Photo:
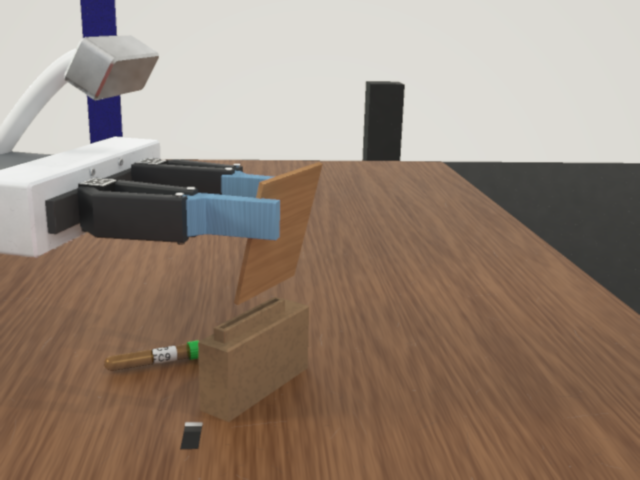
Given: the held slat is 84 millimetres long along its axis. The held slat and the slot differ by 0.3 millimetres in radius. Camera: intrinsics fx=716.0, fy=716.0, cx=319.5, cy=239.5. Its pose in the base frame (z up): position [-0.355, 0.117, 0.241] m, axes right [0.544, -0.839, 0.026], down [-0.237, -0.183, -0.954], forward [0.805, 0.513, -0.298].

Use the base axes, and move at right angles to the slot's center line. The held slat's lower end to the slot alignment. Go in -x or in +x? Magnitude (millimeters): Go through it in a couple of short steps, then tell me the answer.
Move right ≈ -9.3 mm, along [0.61, -0.79, 0.00]
Move away from the camera ≈ -4.8 mm, along [0.79, 0.61, 0.00]
x: -9.3 × 0.61 + -4.8 × 0.79 = -9.5 mm
=> -x, 9.5 mm
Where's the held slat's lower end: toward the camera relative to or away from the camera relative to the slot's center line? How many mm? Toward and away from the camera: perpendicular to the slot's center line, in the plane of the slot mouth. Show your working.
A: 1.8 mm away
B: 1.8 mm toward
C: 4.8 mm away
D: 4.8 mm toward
Bottom at [265, 288], slot at [251, 312]
Gap along the axis ≈ 14.8 mm
Pushed straight in, it lands at [265, 309]
Its miss has a component of 2.9 px away from the camera
Scale that way ≈ 0.61 px/mm
Offset = 2.9 / 0.61 = 4.8 mm
=> C
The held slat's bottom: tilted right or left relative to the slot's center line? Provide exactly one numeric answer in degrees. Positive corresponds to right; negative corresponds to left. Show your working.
Bottom at [265, 288]
50 mm back along its center line: [281, 222]
If it were straight, that would be at [265, 214]
The difference has a component of 15.0 px right
At about 1.61 px/mm, that's 15.0 / 1.61 = 9.3 mm
Its top leans asin(9.3 / 50) = 11° that way, so its bottom points left
=> -11
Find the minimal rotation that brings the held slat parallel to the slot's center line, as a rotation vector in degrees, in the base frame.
[-16, 3, 0]
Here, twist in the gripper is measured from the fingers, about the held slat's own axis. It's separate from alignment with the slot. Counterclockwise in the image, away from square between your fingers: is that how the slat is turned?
No
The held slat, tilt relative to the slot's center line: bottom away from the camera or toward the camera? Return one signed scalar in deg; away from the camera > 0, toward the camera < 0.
13
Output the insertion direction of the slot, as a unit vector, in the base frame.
[0.00, 0.00, -1.00]
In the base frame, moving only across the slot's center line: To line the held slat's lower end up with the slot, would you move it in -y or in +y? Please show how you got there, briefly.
Move right ≈ -9.3 mm, along [0.61, -0.79, 0.00]
Move away from the camera ≈ -4.8 mm, along [0.79, 0.61, 0.00]
y: -9.3 × -0.79 + -4.8 × 0.61 = 4.4 mm
=> +y
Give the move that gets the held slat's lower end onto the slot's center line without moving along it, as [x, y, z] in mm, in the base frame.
[-9.5, 4.4, 0.0]
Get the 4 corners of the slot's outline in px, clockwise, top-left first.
[218, 327], [275, 298], [280, 299], [223, 328]
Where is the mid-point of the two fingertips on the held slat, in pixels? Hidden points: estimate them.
[292, 208]
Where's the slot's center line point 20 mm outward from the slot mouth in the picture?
[250, 283]
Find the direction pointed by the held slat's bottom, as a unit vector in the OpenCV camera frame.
[-0.23, 0.85, 0.48]
